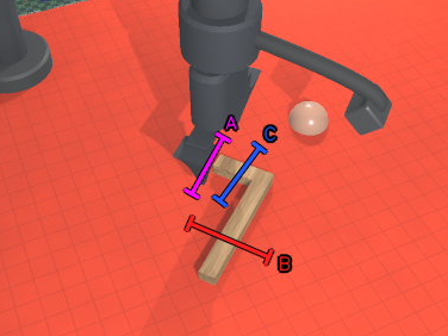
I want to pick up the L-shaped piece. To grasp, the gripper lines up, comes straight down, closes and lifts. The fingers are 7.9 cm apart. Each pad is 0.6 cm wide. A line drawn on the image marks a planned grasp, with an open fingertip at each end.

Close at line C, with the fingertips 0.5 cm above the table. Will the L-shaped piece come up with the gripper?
Yes.
